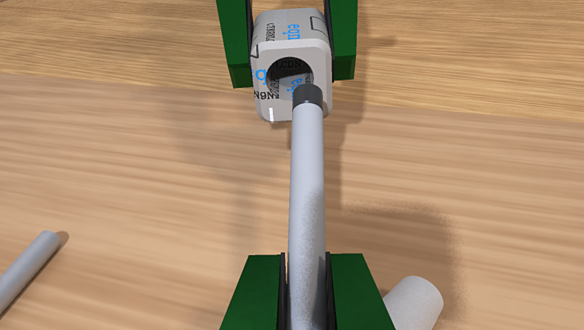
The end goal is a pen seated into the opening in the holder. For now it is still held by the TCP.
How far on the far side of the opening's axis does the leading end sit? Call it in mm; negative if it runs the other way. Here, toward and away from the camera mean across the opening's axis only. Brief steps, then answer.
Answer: Leading end at x=307, y=92, opening at x=289, y=79
Gap along the axis ≈ 12.7 mm
Pushed straight in, it lands at x=306, y=73
Its miss has a component of 5.3 px closer to the camera
Scale that way ≈ 3.02 px/mm
Offset = 5.3 / 3.02 = 1.8 mm
Answer: -1.8
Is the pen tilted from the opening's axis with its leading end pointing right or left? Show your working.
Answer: Leading end at x=307, y=92
50 mm back along its center line: x=306, y=243
If it were straight, that would be at x=316, y=201
The difference has a component of 11.7 px left
At about 4.6 px/mm, that's 11.7 / 4.6 = 2.5 mm
Its tail end leans asin(2.5 / 50) = 3° that way, so its leading end points right
Answer: Right
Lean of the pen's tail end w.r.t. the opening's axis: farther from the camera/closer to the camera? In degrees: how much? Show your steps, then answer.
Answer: If it were straight, the pen would be seen about 27° from end-on
It's seen about 43° from end-on
Its tail end leans 43 - 27 = 16° farther from the camera, so its leading end points closer to the camera
Answer: 16° farther
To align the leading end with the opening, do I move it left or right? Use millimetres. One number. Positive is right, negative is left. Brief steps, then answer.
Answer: Leading end at x=307, y=92, opening at x=289, y=79
Gap along the axis ≈ 12.7 mm
Pushed straight in, it lands at x=306, y=73
Its miss has a component of 16.7 px right
Scale that way ≈ 3.31 px/mm
Offset = 16.7 / 3.31 = 5.0 mm
Answer: -5.0
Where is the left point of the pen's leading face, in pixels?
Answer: x=296, y=92
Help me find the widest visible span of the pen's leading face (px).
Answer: 23
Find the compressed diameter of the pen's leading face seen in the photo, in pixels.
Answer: 17
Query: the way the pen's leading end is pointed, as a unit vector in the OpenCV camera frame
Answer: [0.02, -0.77, 0.64]
